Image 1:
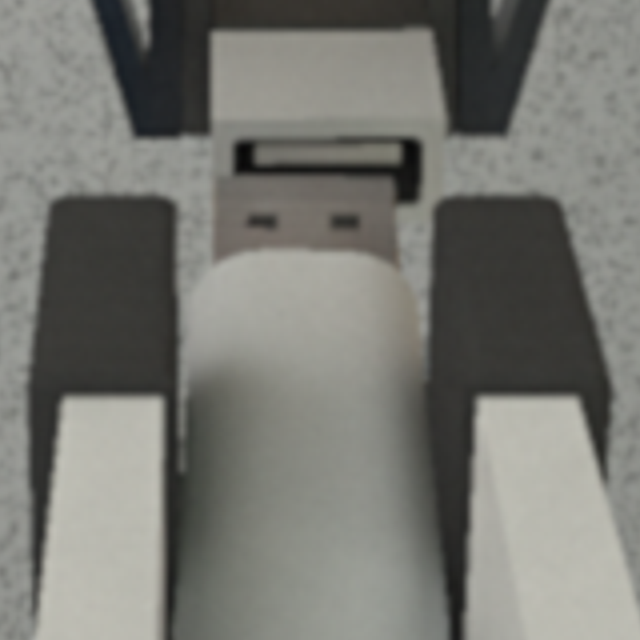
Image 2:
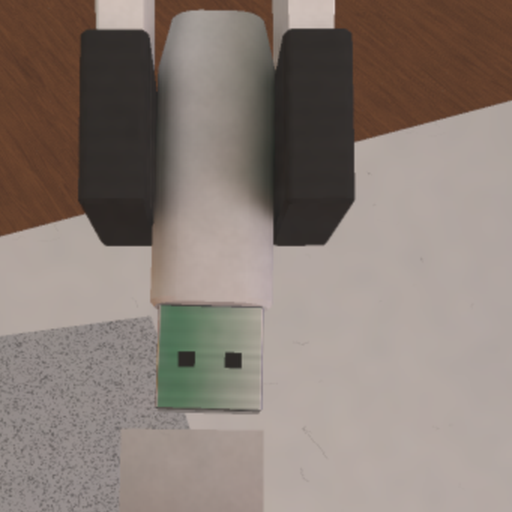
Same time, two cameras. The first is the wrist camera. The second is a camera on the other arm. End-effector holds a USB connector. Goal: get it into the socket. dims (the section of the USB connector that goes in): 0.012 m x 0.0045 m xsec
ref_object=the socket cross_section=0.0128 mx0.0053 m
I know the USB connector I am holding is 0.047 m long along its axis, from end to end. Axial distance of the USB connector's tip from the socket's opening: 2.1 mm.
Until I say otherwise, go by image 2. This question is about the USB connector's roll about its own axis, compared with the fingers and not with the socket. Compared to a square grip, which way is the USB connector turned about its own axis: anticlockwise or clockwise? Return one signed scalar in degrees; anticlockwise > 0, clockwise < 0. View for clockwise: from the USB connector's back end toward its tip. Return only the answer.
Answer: 0
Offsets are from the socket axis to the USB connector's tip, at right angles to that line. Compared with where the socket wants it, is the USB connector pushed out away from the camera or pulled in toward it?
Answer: Pushed out
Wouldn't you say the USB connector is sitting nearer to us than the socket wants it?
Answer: No
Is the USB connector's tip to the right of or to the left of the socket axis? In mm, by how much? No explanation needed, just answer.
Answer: 1.8 mm right
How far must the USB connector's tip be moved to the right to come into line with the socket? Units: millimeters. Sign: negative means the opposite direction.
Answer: -1.8
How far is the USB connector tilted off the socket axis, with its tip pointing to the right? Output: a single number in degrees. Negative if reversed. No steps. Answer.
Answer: -1
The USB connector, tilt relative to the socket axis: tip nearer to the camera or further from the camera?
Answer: nearer
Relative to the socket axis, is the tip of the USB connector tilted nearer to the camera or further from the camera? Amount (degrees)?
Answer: 2° nearer
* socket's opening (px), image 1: (327, 171)
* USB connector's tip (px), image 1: (301, 203)
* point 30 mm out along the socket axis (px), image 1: (347, 439)
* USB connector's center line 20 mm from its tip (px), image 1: (305, 386)
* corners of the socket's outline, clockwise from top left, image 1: (232, 137), (424, 136), (422, 205), (232, 206)
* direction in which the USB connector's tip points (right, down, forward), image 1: [0.03, -0.44, 0.90]
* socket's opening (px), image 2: (192, 430)
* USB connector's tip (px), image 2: (208, 412)
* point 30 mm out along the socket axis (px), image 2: (195, 170)
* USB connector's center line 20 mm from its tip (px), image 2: (212, 241)
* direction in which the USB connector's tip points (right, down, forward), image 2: [-0.03, 0.98, -0.17]
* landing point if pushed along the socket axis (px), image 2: (208, 430)
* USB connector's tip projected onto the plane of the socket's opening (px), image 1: (300, 187)
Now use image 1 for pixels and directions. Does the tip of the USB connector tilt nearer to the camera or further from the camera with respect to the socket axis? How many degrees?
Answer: 2° nearer
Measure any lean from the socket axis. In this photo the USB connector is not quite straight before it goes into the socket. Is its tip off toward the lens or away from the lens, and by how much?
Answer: Toward the lens, 2°
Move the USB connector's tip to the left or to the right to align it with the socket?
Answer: right
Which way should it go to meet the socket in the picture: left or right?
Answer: Right
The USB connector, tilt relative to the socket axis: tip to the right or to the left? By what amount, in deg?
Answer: 1° right
